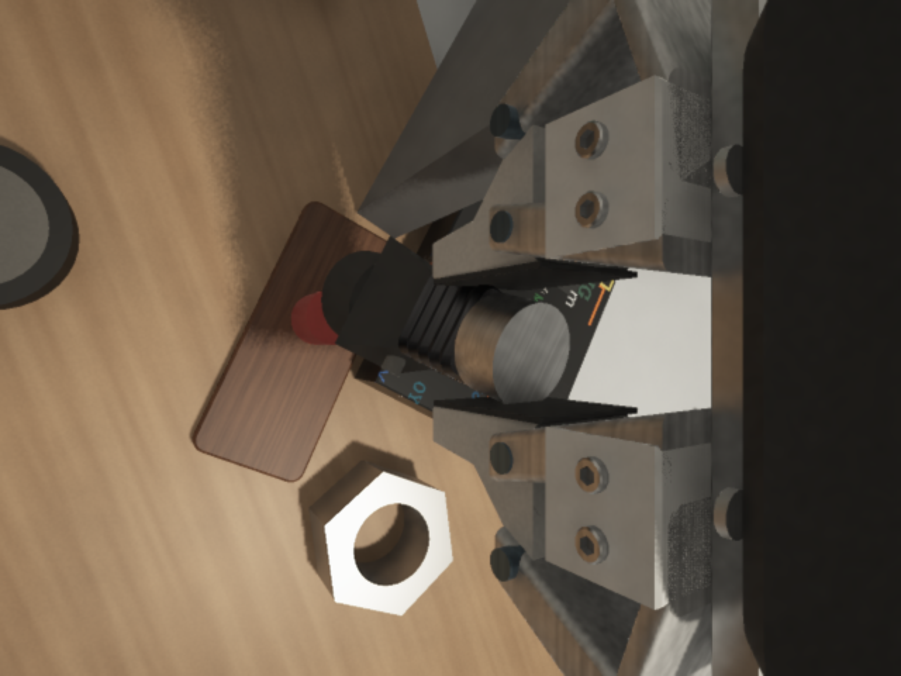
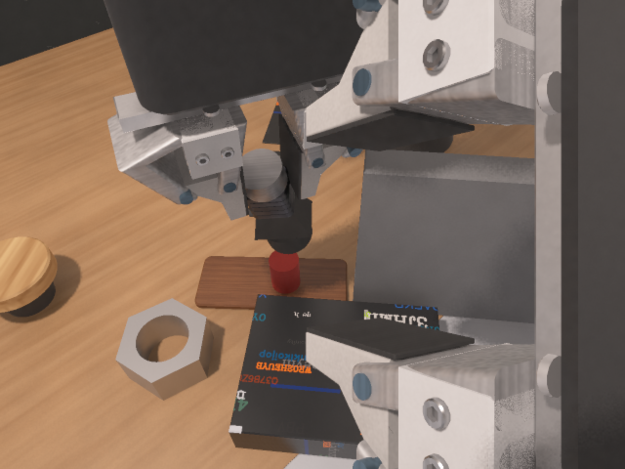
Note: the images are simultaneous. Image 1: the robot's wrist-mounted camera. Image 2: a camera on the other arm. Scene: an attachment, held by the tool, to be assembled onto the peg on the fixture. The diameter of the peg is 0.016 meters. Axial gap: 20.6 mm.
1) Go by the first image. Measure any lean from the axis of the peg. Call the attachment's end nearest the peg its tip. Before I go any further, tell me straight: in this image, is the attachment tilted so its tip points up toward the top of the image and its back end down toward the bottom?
Yes
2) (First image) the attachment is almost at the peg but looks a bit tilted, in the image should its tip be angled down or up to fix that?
its tip should be angled down.
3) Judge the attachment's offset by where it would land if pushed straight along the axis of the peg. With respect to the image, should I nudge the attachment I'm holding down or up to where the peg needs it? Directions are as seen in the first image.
down
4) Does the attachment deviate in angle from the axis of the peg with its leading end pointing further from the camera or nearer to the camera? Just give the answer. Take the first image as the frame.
nearer
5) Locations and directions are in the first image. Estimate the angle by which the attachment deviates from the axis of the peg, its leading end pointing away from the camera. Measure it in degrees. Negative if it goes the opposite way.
-9
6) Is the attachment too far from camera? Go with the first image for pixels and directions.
Yes
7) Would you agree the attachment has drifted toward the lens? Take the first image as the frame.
No
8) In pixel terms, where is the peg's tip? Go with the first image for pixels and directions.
[334, 316]
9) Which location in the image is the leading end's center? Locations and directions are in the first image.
[363, 296]
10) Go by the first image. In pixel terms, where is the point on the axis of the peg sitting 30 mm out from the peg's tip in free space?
[370, 311]
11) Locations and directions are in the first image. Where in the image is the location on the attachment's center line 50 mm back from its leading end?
[500, 345]
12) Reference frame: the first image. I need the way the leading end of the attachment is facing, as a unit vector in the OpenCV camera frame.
[-0.60, -0.24, 0.76]
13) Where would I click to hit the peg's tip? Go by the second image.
[283, 259]
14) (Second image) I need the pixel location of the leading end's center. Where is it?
[289, 233]
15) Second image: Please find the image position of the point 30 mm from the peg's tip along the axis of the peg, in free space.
[279, 220]
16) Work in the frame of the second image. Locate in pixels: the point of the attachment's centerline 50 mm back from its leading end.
[263, 179]
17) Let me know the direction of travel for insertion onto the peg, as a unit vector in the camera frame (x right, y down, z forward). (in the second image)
[0.02, 0.66, 0.75]
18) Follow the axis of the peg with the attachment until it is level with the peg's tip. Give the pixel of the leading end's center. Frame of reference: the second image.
[291, 258]
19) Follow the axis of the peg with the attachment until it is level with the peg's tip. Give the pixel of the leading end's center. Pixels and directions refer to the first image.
[339, 302]
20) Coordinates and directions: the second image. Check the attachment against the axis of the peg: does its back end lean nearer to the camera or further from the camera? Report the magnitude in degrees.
nearer, 15°
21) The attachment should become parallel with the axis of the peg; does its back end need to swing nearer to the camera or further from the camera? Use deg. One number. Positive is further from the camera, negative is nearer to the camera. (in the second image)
+15
